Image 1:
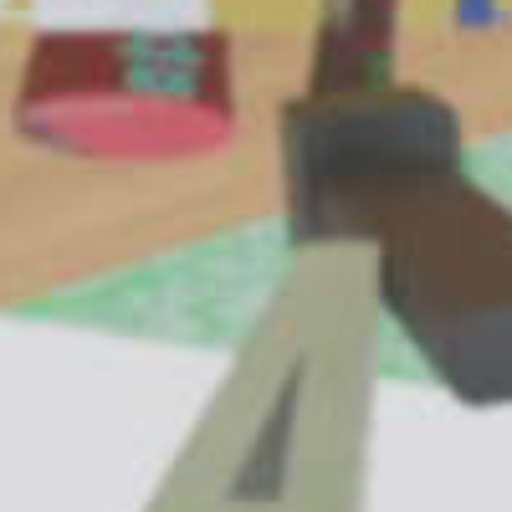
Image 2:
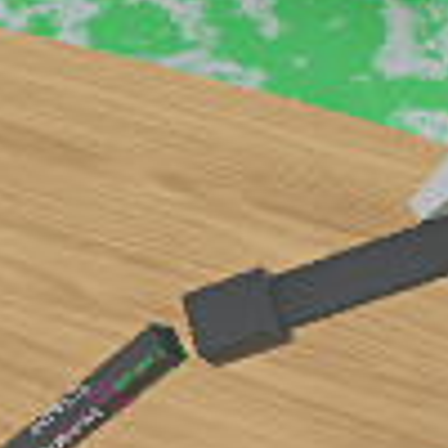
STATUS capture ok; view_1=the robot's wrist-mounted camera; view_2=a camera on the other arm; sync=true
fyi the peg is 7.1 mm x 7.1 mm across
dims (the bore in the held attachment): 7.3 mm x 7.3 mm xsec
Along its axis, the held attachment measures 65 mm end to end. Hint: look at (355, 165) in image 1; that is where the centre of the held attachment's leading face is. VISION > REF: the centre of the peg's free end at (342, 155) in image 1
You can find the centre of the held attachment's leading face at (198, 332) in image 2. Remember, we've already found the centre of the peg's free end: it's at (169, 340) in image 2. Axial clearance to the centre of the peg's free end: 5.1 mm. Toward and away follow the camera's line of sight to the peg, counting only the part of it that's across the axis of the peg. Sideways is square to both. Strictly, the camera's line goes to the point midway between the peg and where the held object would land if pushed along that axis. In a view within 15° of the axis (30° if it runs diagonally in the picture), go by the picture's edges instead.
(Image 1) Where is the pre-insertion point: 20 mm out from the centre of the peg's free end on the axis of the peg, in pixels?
(326, 280)

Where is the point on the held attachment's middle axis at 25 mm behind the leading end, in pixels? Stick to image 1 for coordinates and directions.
(408, 215)

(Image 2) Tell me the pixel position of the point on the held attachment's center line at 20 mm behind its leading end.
(303, 295)

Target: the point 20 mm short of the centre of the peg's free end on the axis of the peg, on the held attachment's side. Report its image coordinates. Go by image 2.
(250, 275)

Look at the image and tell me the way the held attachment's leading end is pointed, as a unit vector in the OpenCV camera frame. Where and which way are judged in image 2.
[-0.90, 0.31, 0.32]

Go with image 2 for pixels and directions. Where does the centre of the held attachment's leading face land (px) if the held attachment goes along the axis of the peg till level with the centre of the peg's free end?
(178, 348)

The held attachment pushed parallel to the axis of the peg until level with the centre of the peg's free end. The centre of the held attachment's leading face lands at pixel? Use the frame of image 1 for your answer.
(358, 136)

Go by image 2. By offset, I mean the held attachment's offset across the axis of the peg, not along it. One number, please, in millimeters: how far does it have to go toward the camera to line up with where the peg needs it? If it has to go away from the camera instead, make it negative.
+0.8 mm

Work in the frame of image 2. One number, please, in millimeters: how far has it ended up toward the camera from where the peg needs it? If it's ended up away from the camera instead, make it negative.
-0.8 mm

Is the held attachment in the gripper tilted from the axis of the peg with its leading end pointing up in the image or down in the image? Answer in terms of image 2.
Up

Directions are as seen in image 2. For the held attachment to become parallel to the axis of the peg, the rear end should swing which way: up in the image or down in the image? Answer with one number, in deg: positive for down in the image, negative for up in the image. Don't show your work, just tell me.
-19

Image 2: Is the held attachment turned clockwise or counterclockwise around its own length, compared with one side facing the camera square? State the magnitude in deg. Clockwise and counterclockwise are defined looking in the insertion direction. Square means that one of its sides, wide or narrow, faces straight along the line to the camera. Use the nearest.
Unclear from this view: probably between 45 deg clockwise and 13 deg clockwise. A closer look or another angle would help.

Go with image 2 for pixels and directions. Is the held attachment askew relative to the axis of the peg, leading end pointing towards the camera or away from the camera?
Towards

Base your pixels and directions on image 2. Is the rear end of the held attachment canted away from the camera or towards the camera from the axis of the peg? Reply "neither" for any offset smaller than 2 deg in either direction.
Away

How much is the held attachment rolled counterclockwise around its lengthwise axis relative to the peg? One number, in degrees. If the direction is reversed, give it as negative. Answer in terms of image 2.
4

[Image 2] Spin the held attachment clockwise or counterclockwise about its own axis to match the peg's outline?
Clockwise

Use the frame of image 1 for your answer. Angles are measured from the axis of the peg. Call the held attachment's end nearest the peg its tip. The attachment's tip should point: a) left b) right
b
